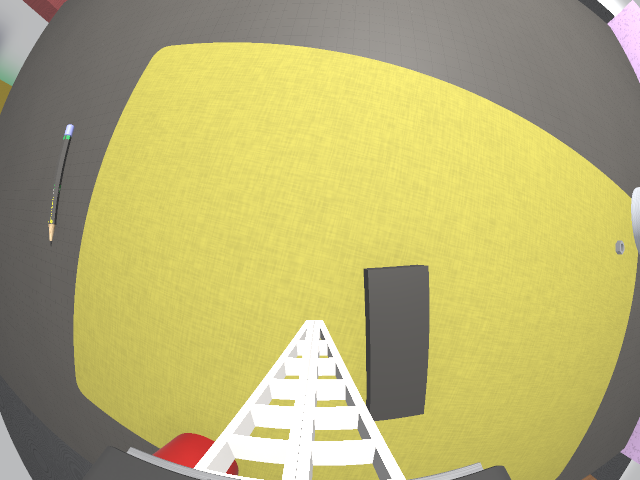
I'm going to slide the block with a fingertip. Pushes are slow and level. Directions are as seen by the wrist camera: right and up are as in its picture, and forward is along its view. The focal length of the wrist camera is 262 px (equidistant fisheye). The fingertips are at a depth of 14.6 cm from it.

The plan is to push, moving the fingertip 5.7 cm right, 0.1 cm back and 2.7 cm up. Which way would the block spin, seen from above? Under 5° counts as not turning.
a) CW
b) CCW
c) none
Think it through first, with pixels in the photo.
The push goes from (314, 324) to (413, 277).
In the photo, it goes mostly right.
The center of mass is at (396, 345).
The push's line passes above the center of mass.
Pushing right, above the center of mass, turns it clockwise.
Answer: a
